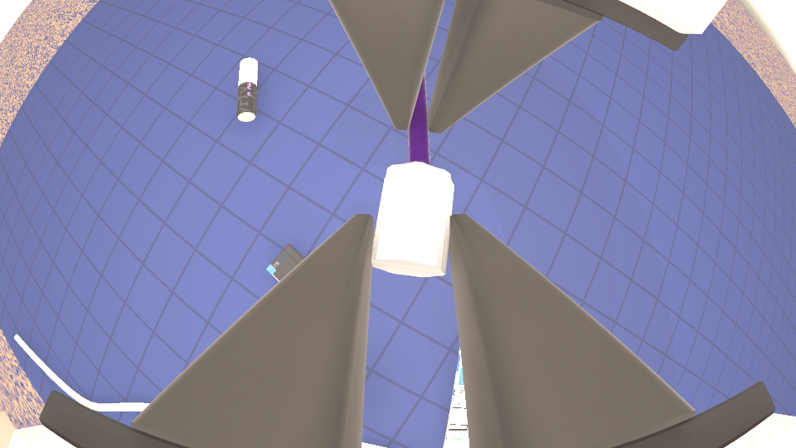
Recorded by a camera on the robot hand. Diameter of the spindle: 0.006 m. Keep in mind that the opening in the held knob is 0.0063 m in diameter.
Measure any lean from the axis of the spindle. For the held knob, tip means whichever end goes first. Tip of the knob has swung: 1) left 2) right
2

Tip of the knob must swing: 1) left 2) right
1

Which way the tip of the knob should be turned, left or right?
It should be turned to the left.

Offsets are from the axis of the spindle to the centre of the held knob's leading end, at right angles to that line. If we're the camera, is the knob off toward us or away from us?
toward us

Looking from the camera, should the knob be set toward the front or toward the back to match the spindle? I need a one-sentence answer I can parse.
It should be set toward the back.

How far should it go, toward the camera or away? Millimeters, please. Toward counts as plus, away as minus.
-14.9 mm
